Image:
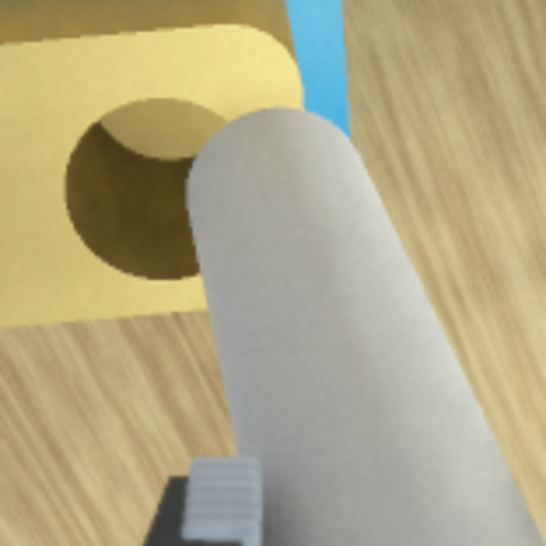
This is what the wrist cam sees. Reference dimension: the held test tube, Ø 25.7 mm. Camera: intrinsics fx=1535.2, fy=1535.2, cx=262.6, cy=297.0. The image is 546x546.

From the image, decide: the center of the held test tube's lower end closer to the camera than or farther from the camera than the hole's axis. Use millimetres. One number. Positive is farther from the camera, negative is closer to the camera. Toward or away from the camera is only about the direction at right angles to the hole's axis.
-0.6
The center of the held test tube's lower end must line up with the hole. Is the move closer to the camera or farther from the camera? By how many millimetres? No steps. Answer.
0.6 mm farther
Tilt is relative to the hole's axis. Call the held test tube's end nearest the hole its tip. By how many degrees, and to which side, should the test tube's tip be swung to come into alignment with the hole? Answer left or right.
5 degrees, right
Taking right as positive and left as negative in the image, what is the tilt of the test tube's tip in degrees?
-5°
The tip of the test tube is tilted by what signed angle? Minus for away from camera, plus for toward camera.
+2°
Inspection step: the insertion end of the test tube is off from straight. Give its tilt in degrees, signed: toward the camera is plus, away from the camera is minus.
2°
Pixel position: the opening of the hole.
(163, 191)
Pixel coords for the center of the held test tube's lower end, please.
(275, 189)
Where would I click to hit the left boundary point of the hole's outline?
(64, 194)
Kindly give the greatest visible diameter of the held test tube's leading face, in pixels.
161
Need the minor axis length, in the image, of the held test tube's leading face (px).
146
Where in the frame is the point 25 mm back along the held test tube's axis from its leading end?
(300, 266)
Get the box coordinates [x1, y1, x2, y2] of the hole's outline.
[64, 97, 261, 280]
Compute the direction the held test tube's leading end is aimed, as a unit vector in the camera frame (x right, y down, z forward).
[-0.12, -0.46, 0.88]
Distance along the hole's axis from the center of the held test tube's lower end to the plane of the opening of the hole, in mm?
2.1 mm
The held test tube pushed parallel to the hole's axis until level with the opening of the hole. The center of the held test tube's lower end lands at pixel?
(274, 184)
